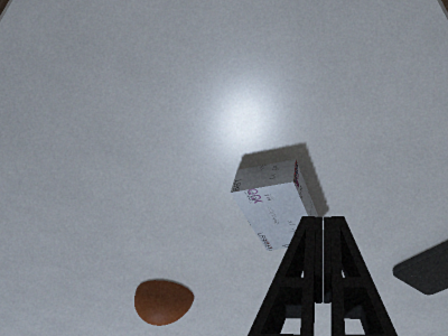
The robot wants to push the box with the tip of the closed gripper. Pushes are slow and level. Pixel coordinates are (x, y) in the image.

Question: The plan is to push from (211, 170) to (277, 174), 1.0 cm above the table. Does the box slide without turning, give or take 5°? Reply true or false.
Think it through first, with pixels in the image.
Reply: In the image, it goes mostly right.
The center of mass is at (280, 208).
The push's line passes above the center of mass.
Pushing right, above the center of mass, turns it clockwise.
Answer: false
